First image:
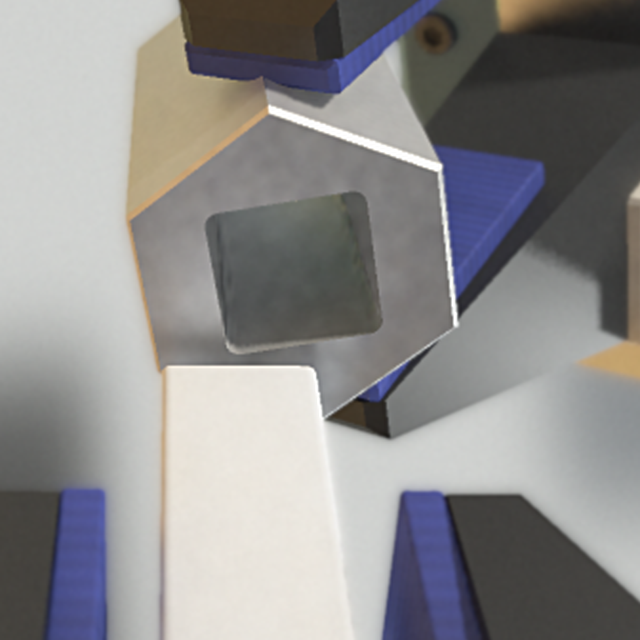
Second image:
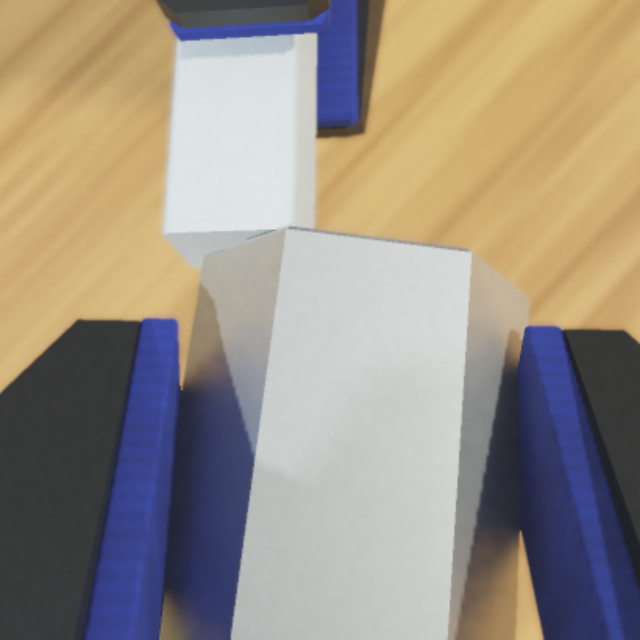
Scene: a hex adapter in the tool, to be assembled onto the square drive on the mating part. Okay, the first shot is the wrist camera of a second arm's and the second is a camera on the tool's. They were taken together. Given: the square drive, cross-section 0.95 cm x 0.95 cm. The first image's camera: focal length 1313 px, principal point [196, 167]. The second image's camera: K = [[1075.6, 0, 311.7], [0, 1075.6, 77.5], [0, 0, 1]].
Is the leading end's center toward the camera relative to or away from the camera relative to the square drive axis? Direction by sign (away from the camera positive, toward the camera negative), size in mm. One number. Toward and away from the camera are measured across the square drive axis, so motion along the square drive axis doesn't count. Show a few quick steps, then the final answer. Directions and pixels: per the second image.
The second image: leading end at [366, 273], square drive at [241, 249]
The first image: leading end at [295, 274], square drive at [236, 426]
Let g be the gap along the axis, d the offset away from the second image's camera, and s the offset to the right in the second image
s ≈ 8.8 mm
In the second image it looks 1.3 mm out along the axis: 0.96 g + 0.27 d - 0.02 s = 1.3
In the first image it looks 4.2 mm across the axis (right is positive): -1.0 d - 0.08 s = 4.2
Solving: g = 2.9 mm, d = -4.9 mm
Answer: -4.9

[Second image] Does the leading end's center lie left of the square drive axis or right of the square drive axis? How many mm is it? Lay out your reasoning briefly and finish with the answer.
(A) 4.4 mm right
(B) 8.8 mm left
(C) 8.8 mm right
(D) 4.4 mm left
Leading end at [366, 273], square drive at [241, 249]
Gap along the axis ≈ 2.9 mm
Pushed straight on, it lands at [366, 232]
Its miss has a component of 124.0 px right
Scale that way ≈ 14.1 px/mm
Offset = 124.0 / 14.1 = 8.8 mm
Answer: C

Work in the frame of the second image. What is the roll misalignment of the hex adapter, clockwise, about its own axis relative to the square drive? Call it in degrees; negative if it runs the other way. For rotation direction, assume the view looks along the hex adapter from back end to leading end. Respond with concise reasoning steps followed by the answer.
Across its leading end, its midline runs from [214, 254] to [519, 293]
Matched to the square drive, that would run from [218, 261] to [522, 286]
So it's rolled about 11° clockwise
Answer: 11

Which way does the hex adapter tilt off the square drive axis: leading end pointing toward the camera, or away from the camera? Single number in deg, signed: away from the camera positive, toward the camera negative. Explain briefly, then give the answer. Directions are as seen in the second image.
If it were straight, the hex adapter would be seen about 75° from end-on
It's seen about 76° from end-on
Its back end leans 76 - 75 = 1° away from the camera, so its leading end points toward the camera
Answer: -1
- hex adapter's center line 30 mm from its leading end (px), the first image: [261, 107]
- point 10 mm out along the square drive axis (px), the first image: [230, 331]
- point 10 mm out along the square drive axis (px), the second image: [235, 390]
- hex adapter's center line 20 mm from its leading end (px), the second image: [333, 599]
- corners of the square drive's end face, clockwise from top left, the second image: [160, 233], [295, 228], [315, 265], [194, 268]
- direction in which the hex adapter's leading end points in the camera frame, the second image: [0.12, -0.91, 0.40]
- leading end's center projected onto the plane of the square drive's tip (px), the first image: [299, 302]
